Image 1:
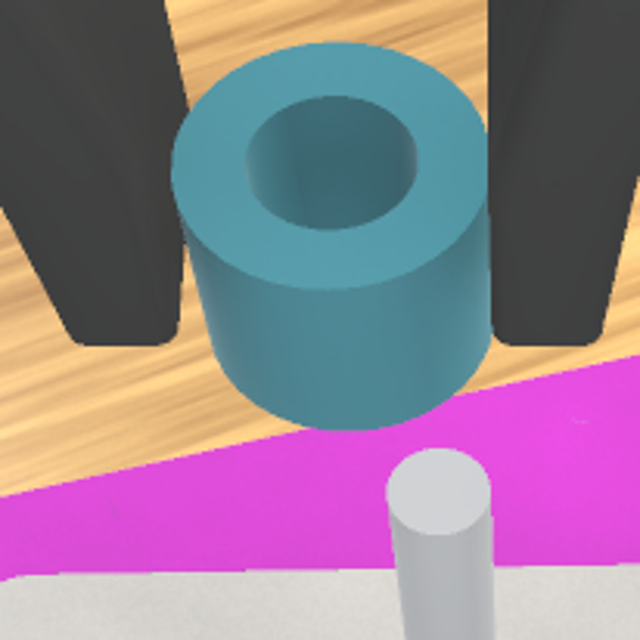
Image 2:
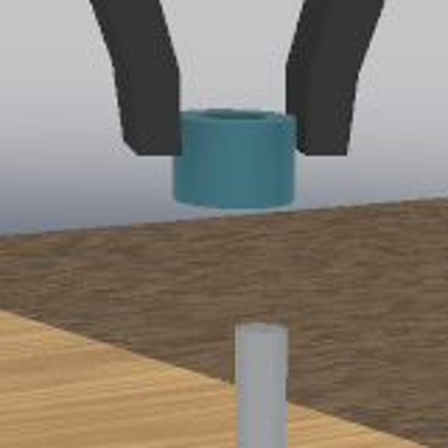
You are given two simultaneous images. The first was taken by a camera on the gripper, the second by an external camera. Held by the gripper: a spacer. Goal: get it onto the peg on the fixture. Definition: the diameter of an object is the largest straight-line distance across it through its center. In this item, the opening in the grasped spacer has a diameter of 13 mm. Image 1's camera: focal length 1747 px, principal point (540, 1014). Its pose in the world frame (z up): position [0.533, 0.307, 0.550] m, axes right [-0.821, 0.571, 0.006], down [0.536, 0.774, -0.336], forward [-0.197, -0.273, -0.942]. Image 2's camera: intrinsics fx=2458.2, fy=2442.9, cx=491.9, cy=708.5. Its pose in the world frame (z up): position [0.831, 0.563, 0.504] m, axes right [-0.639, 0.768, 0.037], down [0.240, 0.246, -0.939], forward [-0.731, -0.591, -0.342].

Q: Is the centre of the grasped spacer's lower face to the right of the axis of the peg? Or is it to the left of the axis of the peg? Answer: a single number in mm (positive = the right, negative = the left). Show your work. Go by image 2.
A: Lower end at (233, 199), peg at (261, 328)
Gap along the axis ≈ 26.1 mm
Pushed straight on, it lands at (233, 330)
Its miss has a component of 27.6 px to the left
Scale that way ≈ 5.0 px/mm
Offset = 27.6 / 5.0 = 5.5 mm
Answer: -5.5
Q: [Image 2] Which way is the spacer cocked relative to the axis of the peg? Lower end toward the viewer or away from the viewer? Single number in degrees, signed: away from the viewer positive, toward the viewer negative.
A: 0
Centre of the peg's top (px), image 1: (438, 491)
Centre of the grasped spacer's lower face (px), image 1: (352, 315)
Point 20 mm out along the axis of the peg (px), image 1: (427, 350)
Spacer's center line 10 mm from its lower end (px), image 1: (340, 224)
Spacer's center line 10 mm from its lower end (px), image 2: (234, 148)
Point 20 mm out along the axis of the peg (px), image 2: (261, 229)
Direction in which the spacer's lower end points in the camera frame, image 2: [-0.04, 0.94, 0.34]
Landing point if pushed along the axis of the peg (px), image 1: (377, 505)
